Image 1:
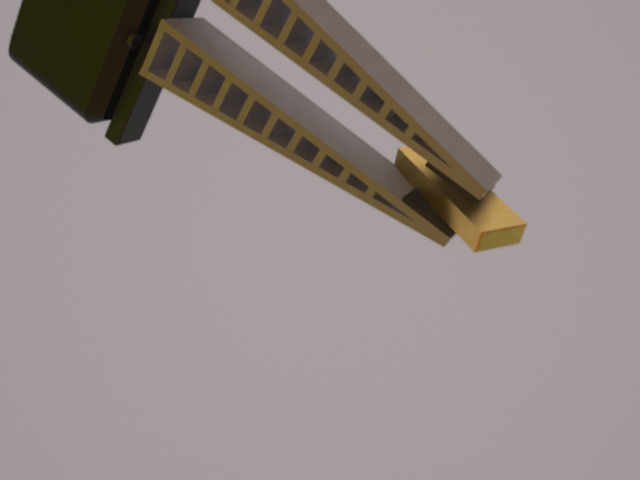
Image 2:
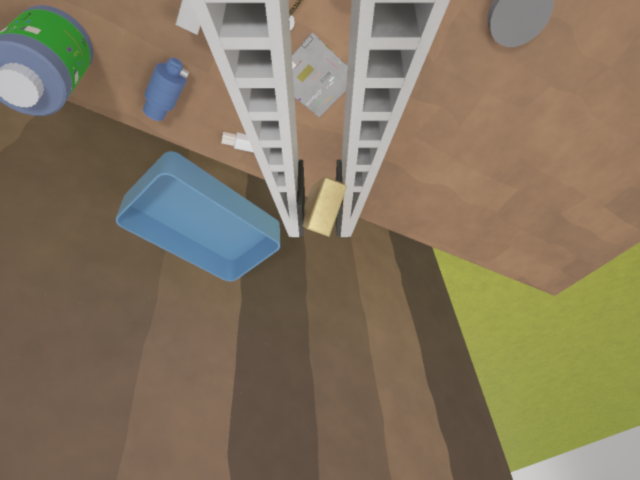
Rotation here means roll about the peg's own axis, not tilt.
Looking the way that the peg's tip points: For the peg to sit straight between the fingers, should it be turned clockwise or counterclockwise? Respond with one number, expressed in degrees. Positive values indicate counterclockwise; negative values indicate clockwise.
+19
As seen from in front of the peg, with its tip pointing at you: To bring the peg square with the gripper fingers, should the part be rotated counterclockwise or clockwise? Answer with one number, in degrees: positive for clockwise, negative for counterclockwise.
+19
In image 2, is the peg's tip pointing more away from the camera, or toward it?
away
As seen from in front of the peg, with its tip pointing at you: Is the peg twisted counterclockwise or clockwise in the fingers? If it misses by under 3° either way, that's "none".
counterclockwise
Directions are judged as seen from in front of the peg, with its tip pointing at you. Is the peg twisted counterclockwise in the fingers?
yes
